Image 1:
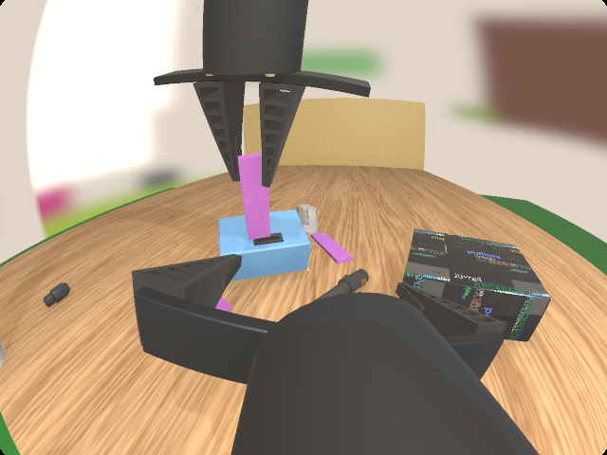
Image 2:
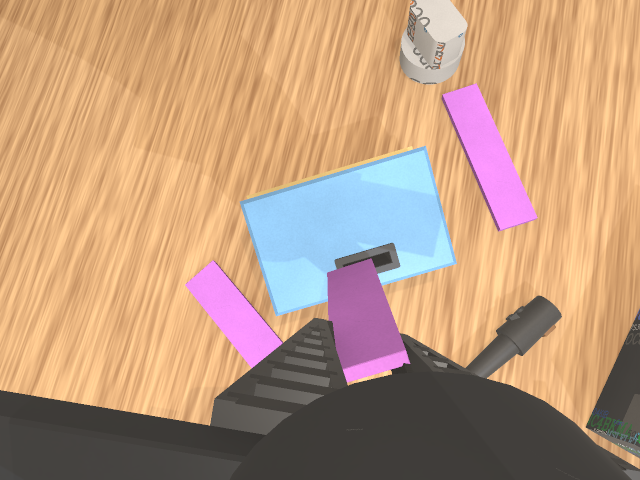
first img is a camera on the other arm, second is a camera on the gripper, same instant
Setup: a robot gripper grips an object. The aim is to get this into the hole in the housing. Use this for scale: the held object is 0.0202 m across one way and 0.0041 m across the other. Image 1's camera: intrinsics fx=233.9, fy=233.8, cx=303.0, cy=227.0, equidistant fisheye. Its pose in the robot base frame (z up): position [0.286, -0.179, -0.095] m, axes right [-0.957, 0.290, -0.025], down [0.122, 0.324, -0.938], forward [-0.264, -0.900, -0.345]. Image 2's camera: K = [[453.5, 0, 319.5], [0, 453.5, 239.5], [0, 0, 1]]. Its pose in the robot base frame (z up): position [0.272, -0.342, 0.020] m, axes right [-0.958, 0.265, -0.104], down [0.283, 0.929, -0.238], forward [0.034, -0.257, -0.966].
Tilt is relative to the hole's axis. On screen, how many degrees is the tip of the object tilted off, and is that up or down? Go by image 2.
7°, up

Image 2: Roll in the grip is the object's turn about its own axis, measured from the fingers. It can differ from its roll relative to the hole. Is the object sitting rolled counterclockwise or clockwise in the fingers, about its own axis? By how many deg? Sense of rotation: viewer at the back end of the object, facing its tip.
counterclockwise, 30°

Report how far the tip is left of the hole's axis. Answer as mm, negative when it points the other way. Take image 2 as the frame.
+7.7

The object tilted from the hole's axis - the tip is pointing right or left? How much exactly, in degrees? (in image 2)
0°

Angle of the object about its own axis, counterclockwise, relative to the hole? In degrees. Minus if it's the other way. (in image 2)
+2

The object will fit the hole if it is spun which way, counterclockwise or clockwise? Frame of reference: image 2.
clockwise
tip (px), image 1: (259, 236)
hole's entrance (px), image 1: (267, 238)
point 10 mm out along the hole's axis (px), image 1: (267, 230)
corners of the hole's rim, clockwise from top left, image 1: (256, 237), (278, 235), (279, 238), (257, 241)
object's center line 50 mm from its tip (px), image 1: (255, 194)
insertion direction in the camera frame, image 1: [-0.08, 0.75, 0.65]
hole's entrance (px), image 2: (367, 263)
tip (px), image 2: (350, 269)
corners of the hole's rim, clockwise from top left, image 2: (343, 265), (388, 251), (391, 262), (346, 275)
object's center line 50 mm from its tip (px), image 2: (359, 315)
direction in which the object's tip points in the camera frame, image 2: [0.01, -0.24, 0.97]
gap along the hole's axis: 3.3 mm
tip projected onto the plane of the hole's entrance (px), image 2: (350, 268)
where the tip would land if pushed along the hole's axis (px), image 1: (259, 239)
